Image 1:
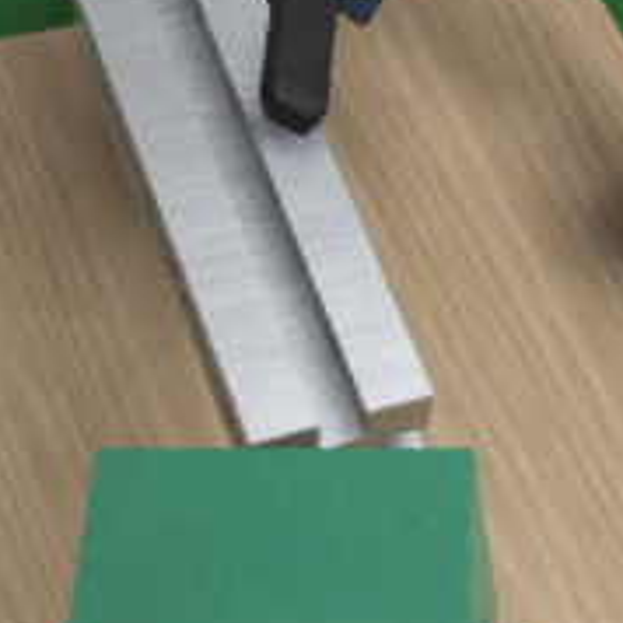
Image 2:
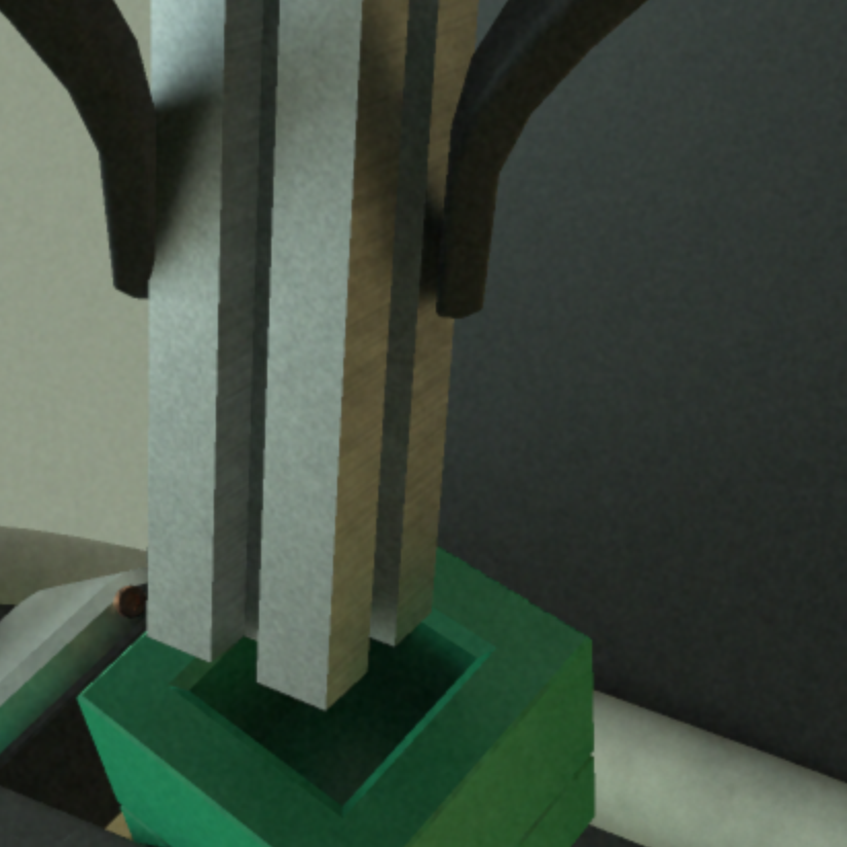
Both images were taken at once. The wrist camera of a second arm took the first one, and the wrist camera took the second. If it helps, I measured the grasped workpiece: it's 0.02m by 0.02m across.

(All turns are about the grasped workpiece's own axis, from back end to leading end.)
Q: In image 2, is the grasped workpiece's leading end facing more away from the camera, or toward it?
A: away
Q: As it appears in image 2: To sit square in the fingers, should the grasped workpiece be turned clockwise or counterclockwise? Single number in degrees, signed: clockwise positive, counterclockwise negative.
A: -28
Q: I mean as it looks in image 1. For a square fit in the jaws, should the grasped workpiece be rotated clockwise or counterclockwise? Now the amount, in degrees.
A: 28° clockwise
